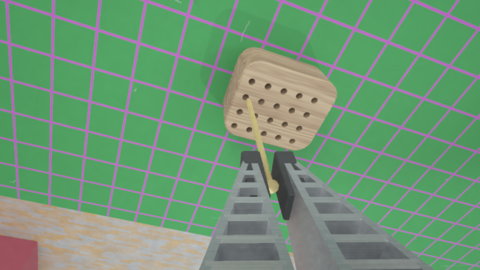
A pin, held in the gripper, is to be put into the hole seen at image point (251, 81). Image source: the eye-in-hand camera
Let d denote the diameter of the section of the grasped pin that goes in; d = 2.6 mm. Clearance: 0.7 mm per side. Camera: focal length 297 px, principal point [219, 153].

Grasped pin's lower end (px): [247, 98]
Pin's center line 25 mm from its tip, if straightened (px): [253, 119]
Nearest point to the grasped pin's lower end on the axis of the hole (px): [255, 94]
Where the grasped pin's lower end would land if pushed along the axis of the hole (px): [244, 85]
